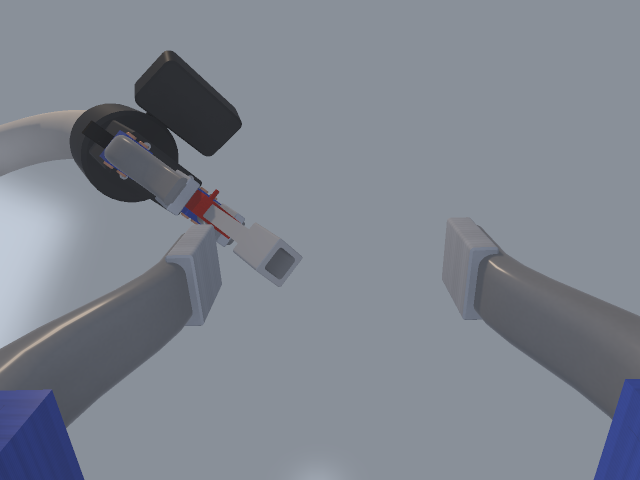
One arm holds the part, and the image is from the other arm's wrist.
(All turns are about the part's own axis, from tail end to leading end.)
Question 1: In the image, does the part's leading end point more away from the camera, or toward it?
toward
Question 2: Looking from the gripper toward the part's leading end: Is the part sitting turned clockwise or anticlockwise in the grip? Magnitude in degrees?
2 degrees anticlockwise
